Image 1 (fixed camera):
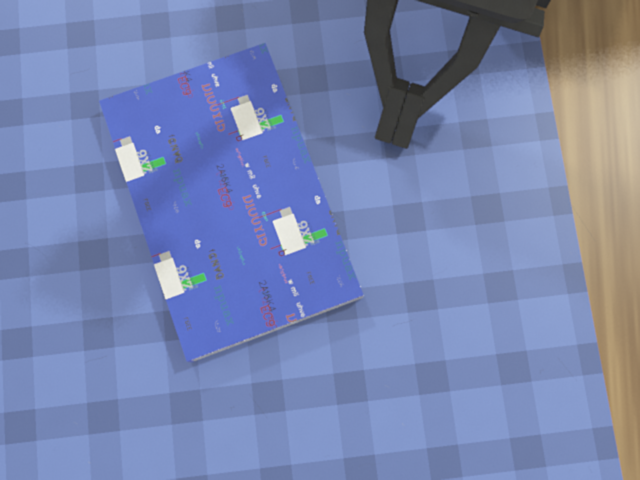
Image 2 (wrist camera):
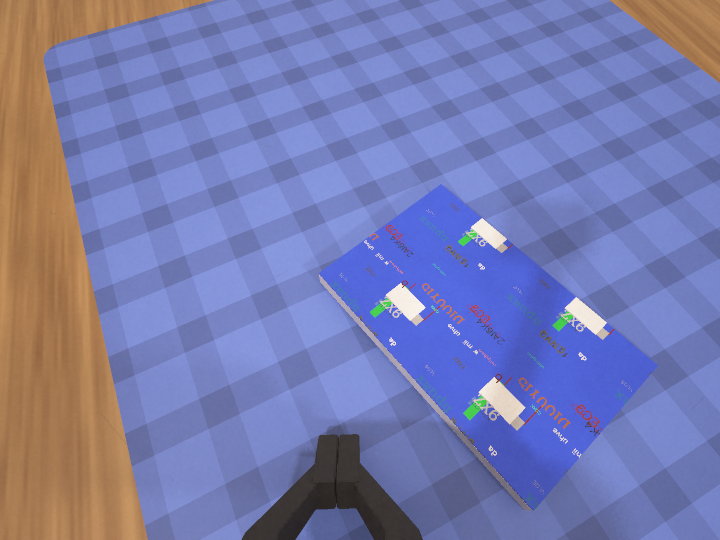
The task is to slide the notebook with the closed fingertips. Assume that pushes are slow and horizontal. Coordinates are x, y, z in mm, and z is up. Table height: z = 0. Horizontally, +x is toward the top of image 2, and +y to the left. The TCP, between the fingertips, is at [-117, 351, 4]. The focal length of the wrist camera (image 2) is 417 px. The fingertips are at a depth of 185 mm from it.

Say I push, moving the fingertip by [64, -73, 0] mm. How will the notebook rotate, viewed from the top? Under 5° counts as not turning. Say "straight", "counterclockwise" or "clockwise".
straight
